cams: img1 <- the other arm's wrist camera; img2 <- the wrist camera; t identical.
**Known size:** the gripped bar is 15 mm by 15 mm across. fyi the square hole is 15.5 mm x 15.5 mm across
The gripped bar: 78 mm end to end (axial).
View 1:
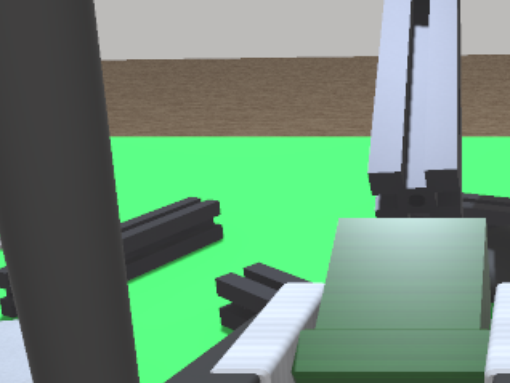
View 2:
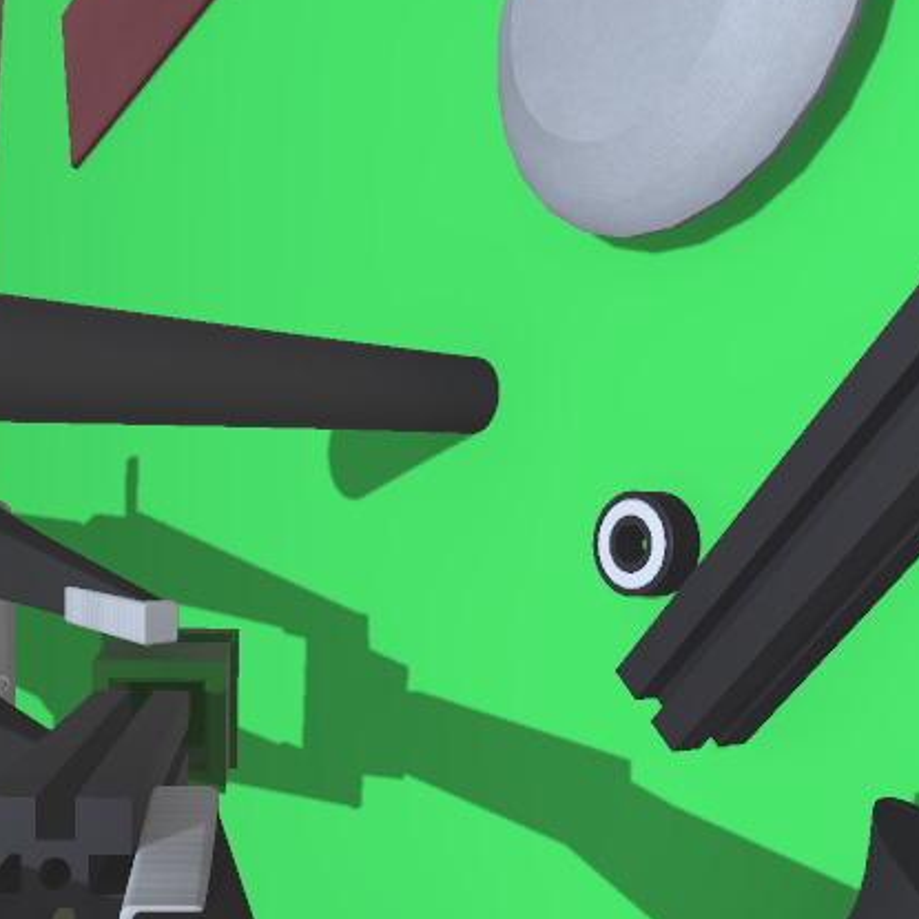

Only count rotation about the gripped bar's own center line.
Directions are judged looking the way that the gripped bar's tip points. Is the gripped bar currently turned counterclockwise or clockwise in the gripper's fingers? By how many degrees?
0°
